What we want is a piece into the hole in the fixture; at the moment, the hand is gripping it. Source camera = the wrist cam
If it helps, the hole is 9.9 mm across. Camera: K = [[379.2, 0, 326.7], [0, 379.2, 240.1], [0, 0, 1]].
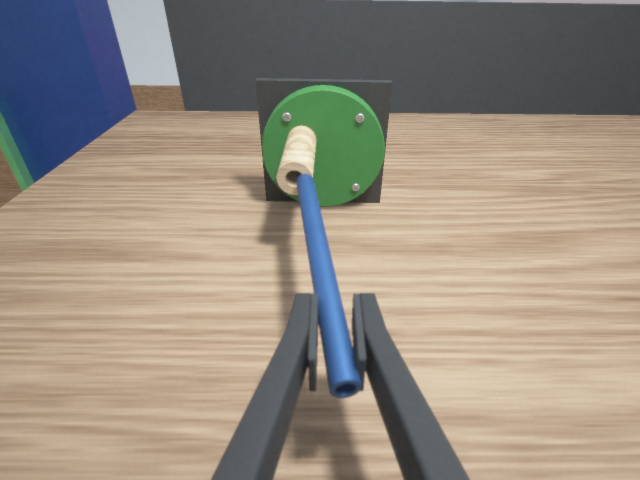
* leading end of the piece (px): (304, 181)
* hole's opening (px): (294, 178)
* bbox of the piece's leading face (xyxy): [296, 173, 313, 189]
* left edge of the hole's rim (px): (285, 177)
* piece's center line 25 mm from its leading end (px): (309, 206)
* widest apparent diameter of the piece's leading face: 17 px
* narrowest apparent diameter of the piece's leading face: 15 px
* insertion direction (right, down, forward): [0.01, -0.57, 0.82]
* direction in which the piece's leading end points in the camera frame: [-0.14, -0.60, 0.79]
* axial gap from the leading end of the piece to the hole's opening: 0.9 mm
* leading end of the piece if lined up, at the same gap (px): (294, 179)
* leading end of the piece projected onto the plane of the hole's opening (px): (305, 180)
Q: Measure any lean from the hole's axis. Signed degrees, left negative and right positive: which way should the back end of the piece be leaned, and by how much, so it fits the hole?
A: -9°
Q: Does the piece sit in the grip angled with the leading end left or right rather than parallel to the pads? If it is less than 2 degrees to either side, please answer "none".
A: left
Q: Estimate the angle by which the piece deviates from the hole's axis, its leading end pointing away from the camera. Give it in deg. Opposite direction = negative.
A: -1
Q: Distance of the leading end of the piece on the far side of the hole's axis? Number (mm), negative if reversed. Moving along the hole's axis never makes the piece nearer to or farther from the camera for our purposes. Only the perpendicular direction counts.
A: 0.1
